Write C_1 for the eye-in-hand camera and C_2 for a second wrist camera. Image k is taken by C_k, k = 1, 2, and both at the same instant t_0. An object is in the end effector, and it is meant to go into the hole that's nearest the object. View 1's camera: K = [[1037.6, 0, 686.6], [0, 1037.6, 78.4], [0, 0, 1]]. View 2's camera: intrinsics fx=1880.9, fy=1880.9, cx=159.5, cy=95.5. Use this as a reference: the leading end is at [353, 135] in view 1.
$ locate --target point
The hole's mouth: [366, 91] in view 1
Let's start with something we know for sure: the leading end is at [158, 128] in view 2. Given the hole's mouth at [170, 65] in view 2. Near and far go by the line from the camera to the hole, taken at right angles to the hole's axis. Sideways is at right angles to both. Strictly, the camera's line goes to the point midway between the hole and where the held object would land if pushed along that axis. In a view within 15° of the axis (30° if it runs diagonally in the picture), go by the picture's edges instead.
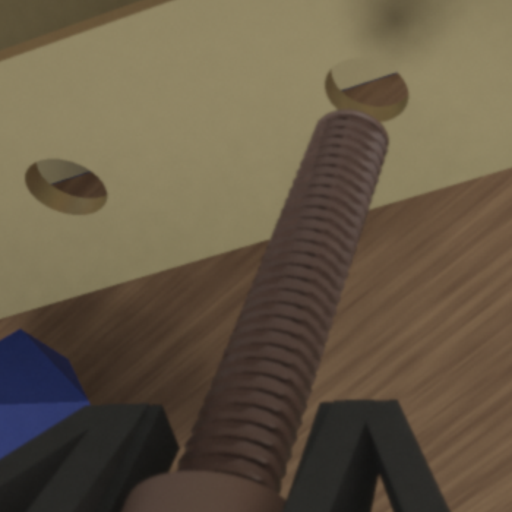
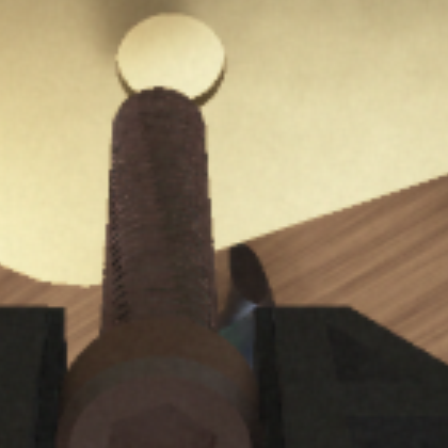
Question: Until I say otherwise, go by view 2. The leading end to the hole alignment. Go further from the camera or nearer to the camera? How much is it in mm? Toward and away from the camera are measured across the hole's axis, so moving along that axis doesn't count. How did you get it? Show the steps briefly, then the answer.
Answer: View 2: leading end at [158, 128], hole at [170, 65]
View 1: leading end at [353, 135], hole at [366, 91]
Let g be the gap along the axis, d the offset away from view 2's camera, and s the offset to the right in view 2
s ≈ -0.8 mm
In view 2 it looks 3.9 mm out along the axis: 0.36 g + 0.93 d + 0.01 s = 3.9
In view 1 it looks 3.7 mm out along the axis: 0.65 g - 0.68 d + 0.33 s = 3.7
Solving: g = 7.5 mm, d = 1.3 mm
Answer: 1.3 mm nearer
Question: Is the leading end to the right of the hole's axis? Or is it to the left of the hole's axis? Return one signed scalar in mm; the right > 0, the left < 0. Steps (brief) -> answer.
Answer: Leading end at [158, 128], hole at [170, 65]
Gap along the axis ≈ 7.5 mm
Pushed straight in, it lands at [158, 84]
Its miss has a component of 12.5 px to the left
Scale that way ≈ 15.21 px/mm
Offset = 12.5 / 15.21 = 0.8 mm
Answer: -0.8
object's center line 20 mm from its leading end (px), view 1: [281, 334]
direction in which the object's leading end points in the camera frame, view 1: [-0.02, -0.61, 0.80]
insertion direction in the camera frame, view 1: [-0.02, -0.61, 0.80]
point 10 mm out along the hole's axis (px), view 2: [172, 124]
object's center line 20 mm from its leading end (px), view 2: [159, 278]
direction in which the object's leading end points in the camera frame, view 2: [0.00, -0.38, 0.93]
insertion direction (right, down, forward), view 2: [0.00, -0.38, 0.93]
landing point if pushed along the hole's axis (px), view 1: [373, 79]
